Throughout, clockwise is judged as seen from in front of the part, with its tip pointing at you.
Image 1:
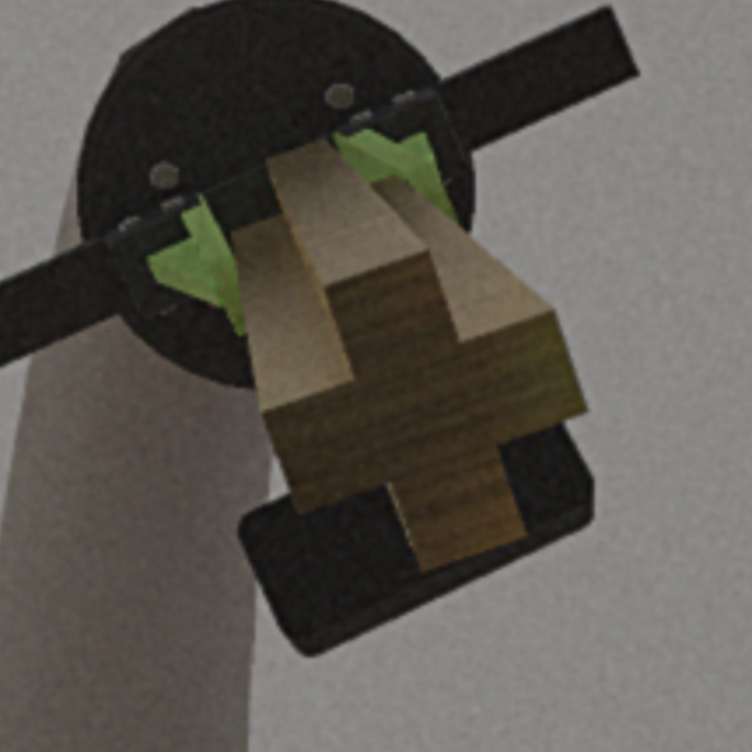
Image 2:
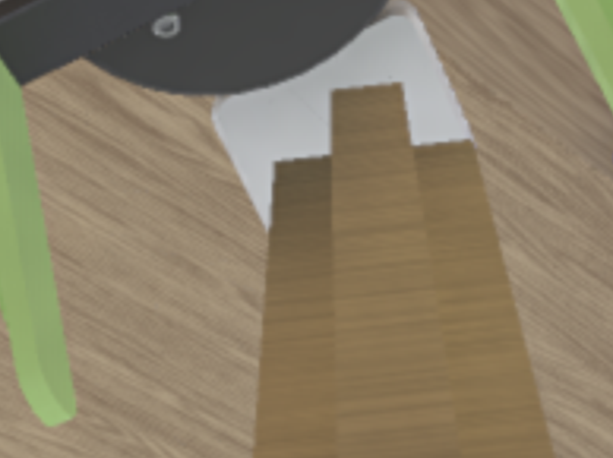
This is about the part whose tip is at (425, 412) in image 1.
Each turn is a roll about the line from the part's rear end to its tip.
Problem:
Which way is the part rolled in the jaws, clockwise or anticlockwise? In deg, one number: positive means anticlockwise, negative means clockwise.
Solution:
-5

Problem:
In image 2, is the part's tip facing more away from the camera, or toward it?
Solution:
away
